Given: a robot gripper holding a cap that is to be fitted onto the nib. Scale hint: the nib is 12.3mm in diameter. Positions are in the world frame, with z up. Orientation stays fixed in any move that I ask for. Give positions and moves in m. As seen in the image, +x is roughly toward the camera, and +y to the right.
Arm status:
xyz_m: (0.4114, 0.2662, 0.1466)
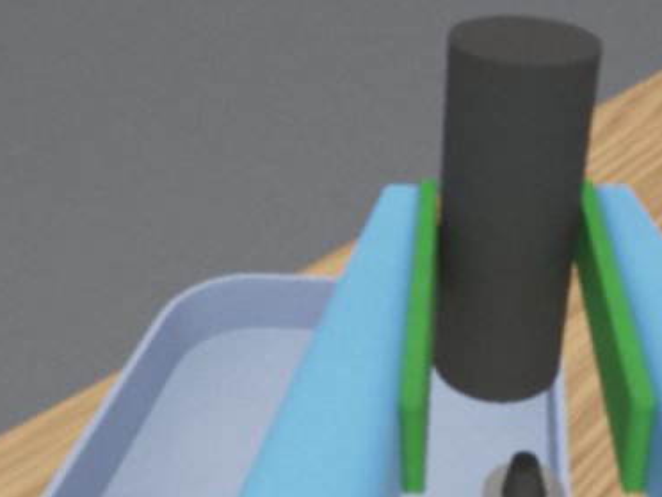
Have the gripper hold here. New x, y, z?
(0.4114, 0.2662, 0.1466)

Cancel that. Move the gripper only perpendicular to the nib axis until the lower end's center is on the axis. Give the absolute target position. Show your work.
Now at (0.4114, 0.2662, 0.1466)
Move by (0.0010, 0.0040, 0.0000)
x: 0.4114 + 0.0010 = 0.4124
y: 0.2662 + 0.0040 = 0.2702
z: 0.1466 + 0.0000 = 0.1466
Answer: (0.4124, 0.2702, 0.1466)
